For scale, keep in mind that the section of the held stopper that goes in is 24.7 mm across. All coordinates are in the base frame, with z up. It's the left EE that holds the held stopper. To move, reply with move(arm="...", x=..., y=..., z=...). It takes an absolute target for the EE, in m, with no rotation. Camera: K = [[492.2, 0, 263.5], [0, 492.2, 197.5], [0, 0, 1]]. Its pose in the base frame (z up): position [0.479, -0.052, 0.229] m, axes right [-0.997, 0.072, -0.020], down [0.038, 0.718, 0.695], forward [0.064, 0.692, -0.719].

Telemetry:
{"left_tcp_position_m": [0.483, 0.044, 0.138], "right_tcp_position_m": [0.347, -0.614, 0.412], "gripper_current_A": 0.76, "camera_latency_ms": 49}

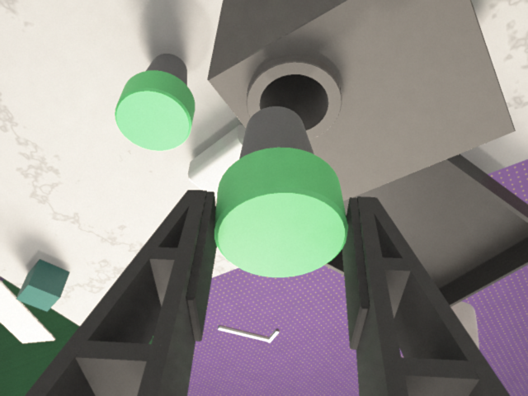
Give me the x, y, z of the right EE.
[0.347, -0.614, 0.412]

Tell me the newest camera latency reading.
49 ms

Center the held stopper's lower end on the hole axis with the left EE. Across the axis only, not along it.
move(arm="left", x=0.476, y=0.050, z=0.138)

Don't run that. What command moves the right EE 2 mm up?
move(arm="right", x=0.347, y=-0.614, z=0.414)
